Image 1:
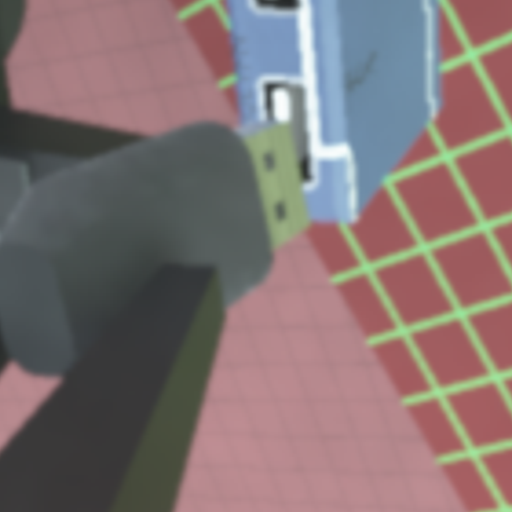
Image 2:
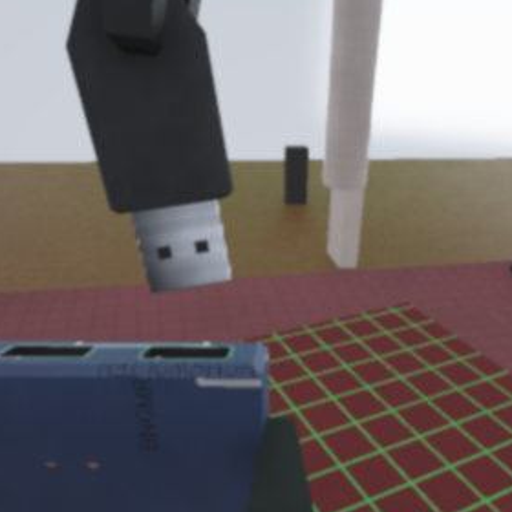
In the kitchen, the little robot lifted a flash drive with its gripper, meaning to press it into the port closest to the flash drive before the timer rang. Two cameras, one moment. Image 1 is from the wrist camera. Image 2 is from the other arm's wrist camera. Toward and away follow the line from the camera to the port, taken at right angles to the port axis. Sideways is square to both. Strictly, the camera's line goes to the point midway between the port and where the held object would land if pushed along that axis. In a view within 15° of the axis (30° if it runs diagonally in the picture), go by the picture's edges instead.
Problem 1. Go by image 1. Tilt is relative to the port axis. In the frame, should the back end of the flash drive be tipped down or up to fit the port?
down
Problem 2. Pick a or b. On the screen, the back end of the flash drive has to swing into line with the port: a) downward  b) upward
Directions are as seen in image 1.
a
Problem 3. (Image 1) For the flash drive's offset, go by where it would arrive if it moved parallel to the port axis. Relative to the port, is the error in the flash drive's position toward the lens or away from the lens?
Toward the lens
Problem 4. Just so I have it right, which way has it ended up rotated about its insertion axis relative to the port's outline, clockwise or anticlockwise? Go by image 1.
Anticlockwise
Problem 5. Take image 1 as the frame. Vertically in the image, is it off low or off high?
Low
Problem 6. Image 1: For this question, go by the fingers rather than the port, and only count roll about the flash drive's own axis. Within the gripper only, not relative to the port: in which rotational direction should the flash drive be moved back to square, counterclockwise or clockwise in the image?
Clockwise
